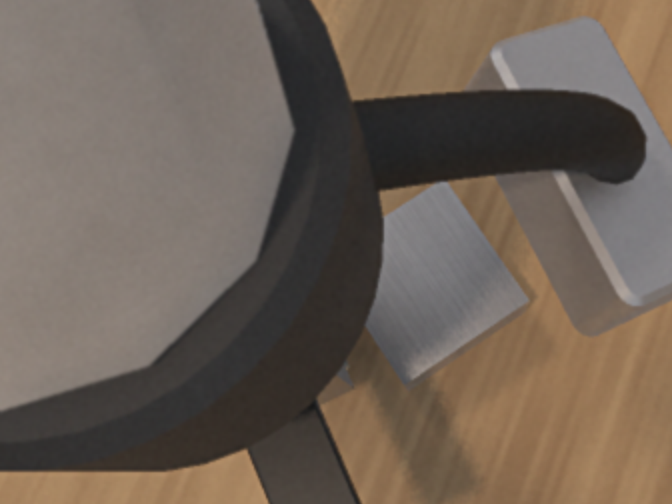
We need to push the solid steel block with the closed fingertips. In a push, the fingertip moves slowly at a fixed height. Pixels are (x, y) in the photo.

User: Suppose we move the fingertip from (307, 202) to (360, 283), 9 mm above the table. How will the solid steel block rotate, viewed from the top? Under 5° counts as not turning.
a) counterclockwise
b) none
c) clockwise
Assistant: a
